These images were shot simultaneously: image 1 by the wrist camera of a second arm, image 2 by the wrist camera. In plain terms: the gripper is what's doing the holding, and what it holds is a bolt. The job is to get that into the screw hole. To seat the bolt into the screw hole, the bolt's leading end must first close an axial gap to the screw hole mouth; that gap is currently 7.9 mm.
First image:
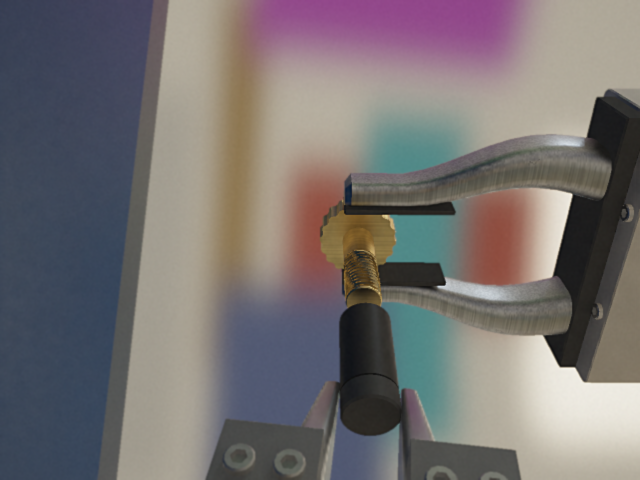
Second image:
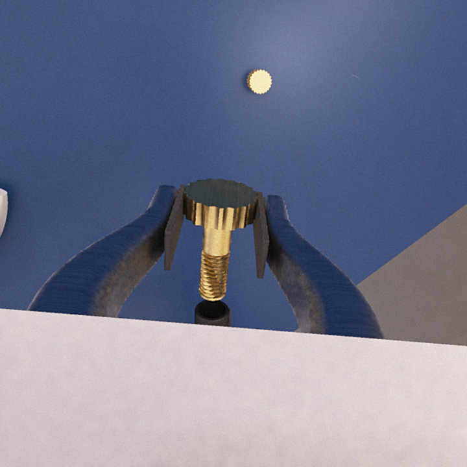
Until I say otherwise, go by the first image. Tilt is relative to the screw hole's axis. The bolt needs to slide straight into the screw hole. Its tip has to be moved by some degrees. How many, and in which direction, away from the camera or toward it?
3 degrees, away from the camera.
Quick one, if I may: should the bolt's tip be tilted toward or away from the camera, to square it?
Away
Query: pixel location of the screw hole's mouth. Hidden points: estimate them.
(364, 321)
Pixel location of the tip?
(363, 301)
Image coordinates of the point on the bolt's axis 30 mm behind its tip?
(358, 245)
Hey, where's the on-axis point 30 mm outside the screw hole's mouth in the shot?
(360, 254)
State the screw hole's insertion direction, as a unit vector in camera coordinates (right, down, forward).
[-0.02, 0.55, -0.84]
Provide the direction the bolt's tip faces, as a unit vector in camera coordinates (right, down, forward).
[0.00, 0.49, -0.87]
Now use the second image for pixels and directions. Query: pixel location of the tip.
(212, 292)
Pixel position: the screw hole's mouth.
(211, 309)
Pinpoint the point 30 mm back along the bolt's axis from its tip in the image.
(218, 219)
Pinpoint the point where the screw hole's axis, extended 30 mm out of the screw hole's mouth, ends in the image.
(212, 240)
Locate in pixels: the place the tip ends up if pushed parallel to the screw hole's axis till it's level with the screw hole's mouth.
(211, 309)
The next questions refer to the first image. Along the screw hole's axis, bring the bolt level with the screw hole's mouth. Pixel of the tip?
(365, 321)
